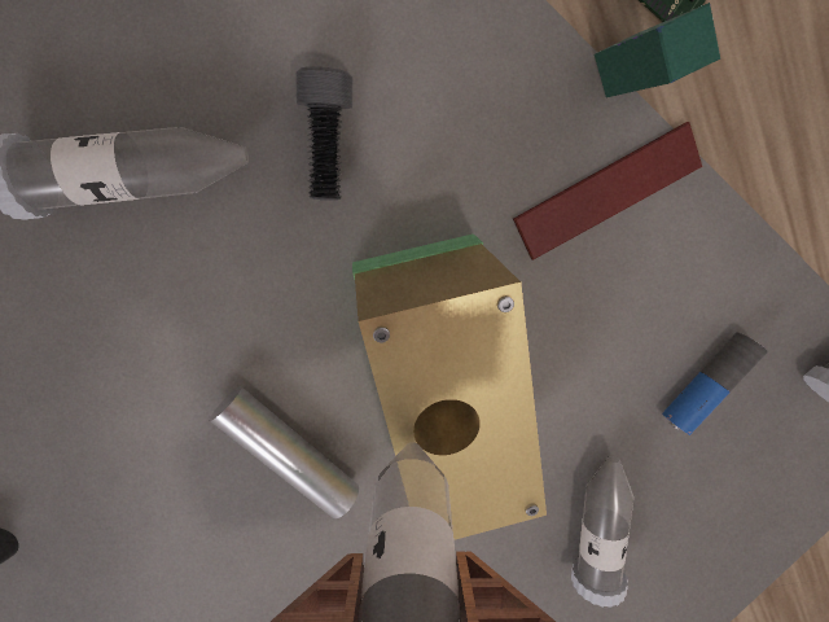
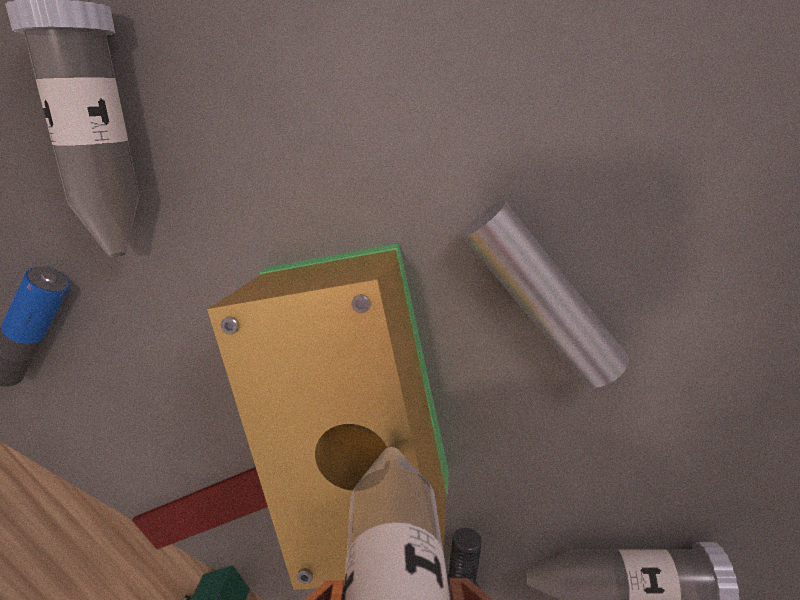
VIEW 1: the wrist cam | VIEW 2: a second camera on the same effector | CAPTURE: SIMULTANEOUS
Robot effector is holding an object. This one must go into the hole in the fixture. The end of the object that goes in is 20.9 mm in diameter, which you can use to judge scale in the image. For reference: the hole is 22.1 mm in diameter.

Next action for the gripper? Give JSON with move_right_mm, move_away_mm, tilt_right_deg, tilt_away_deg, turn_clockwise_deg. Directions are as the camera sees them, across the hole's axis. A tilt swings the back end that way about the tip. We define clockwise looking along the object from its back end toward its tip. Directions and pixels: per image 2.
{"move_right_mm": -10.4, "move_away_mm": 7.1, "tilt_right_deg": -9, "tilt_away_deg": -2, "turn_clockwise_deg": 0}
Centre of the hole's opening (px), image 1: (447, 428)
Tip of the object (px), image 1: (412, 449)
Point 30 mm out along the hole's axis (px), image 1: (470, 498)
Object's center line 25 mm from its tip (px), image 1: (411, 506)
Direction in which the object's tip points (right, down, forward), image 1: [0.01, -0.33, 0.95]
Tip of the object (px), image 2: (391, 455)
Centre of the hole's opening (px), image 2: (352, 458)
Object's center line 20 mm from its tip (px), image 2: (393, 506)
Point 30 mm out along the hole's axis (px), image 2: (327, 529)
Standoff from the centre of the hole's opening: 4 mm
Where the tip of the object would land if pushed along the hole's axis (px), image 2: (392, 447)
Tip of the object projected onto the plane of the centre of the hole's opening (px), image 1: (410, 441)
